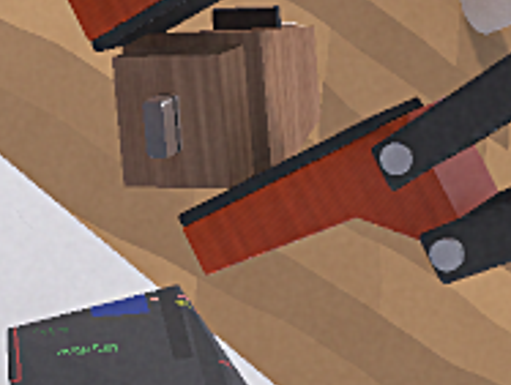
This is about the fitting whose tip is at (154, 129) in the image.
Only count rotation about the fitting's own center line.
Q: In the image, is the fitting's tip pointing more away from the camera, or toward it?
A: Toward
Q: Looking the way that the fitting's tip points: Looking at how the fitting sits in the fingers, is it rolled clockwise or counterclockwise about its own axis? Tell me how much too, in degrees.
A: 26° counterclockwise
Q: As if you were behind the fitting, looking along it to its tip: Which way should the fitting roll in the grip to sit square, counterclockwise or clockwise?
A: Clockwise
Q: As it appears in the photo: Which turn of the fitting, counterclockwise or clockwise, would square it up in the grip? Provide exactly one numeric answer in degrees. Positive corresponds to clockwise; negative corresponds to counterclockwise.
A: -26
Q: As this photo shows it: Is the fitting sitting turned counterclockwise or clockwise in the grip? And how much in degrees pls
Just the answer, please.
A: 26° clockwise
